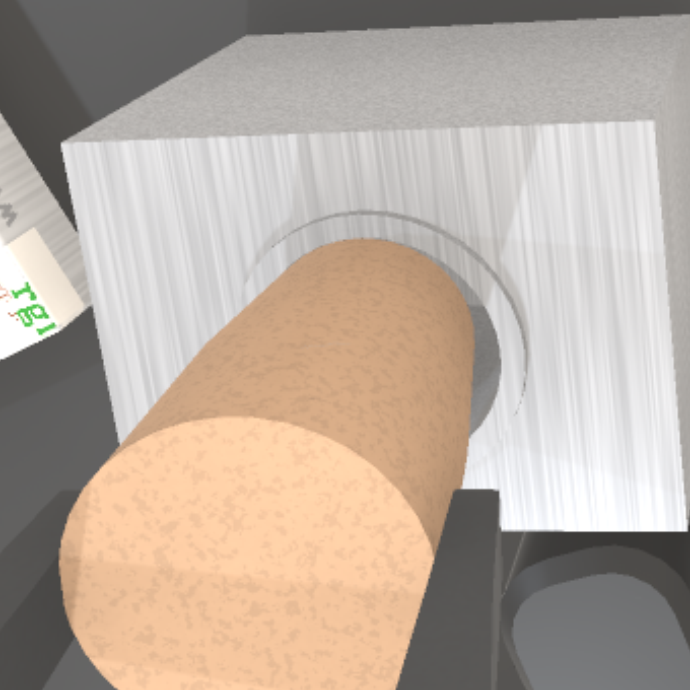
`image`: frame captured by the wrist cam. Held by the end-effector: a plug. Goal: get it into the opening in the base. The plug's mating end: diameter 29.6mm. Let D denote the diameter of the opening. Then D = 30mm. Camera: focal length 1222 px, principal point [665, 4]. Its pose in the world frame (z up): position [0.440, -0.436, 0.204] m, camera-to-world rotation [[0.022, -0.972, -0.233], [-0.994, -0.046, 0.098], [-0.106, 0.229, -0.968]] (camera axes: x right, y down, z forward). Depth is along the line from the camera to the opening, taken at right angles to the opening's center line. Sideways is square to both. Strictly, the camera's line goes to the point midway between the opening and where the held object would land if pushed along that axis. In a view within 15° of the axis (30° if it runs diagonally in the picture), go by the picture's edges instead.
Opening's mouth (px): [378, 354]
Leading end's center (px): [368, 336]
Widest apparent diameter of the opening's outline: 251 px
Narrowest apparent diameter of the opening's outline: 218 px
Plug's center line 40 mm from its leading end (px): [256, 571]
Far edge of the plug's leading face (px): [316, 415]
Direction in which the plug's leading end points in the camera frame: [0.00, -0.23, 0.97]
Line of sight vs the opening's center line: 35°
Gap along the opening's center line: 3.2 mm
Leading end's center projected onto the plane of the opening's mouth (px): [378, 323]

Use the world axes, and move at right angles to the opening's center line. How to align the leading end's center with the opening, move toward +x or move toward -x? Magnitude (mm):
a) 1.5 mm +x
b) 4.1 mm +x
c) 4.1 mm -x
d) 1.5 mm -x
c

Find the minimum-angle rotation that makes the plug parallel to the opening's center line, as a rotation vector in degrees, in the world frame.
[-6, 0, 0]

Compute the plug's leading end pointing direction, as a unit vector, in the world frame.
[0.00, 0.11, -0.99]

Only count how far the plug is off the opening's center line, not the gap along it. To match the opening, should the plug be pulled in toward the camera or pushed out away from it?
Pushed out

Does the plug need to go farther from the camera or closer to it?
Farther from the camera, by 3.6 mm.

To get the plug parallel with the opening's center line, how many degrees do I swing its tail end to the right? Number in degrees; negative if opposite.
-5

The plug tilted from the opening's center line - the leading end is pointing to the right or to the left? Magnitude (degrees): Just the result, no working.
Left, 5°

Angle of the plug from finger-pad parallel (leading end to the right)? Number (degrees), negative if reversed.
0

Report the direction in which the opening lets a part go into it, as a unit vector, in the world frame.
[0.00, 0.00, -1.00]

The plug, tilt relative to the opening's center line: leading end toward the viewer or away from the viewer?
Away

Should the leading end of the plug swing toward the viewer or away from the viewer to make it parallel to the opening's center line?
Toward
